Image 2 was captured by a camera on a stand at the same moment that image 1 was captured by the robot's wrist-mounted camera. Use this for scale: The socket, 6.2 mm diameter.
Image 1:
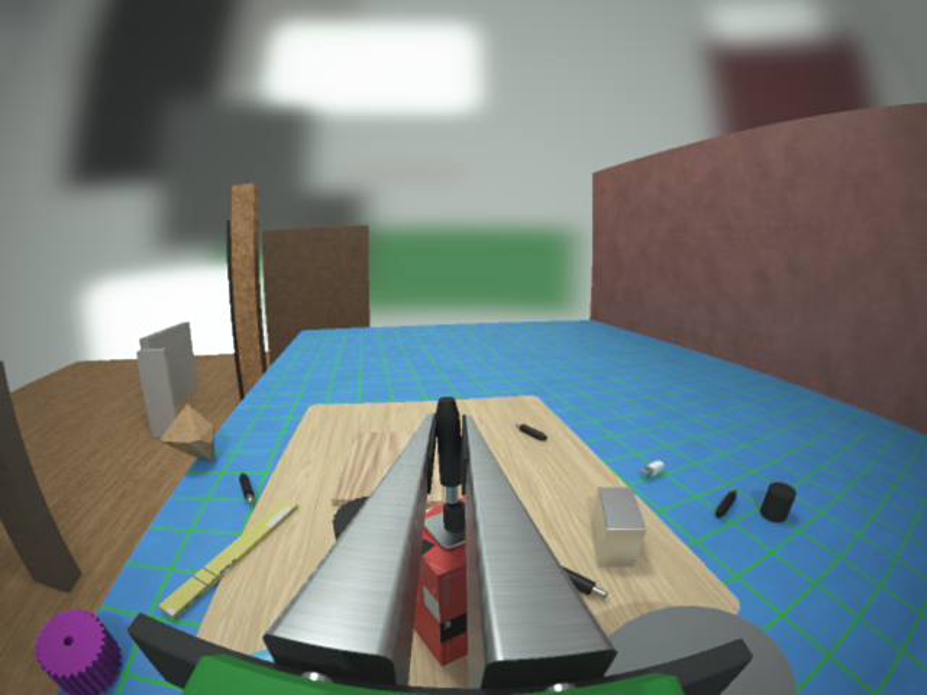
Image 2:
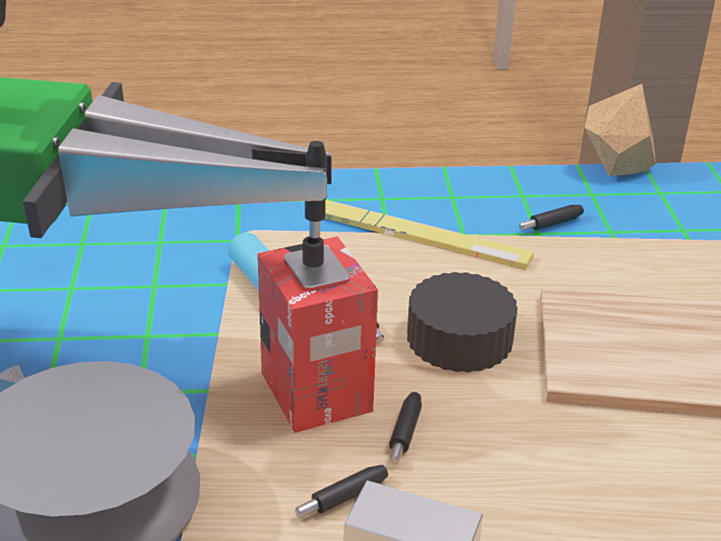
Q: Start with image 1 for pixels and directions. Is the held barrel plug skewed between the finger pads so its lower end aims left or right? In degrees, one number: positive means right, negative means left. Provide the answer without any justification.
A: 5
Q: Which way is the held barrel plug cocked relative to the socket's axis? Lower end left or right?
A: right
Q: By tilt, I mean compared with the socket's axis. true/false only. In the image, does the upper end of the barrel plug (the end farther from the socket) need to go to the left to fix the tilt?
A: false
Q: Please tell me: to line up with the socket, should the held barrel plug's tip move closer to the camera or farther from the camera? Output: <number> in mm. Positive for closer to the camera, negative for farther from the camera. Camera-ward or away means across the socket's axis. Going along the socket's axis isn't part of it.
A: 0.5
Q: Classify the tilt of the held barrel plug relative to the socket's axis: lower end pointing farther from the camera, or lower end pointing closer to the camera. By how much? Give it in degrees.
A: 1 deg closer
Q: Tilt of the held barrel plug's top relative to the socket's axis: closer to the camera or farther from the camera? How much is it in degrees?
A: 1 deg farther
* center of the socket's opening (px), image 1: (454, 505)
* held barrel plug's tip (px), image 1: (452, 501)
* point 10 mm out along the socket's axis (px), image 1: (454, 487)
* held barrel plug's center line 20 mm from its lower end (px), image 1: (450, 463)
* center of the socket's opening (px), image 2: (313, 240)
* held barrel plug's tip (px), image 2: (314, 236)
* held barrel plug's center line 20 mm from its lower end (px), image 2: (315, 200)
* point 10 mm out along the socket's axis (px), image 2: (313, 223)
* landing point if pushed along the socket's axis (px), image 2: (314, 239)
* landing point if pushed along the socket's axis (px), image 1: (452, 504)
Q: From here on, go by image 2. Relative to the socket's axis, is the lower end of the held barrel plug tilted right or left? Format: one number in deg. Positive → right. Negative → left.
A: -1
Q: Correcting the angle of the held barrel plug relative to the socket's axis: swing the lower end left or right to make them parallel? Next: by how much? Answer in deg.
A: 1 deg right
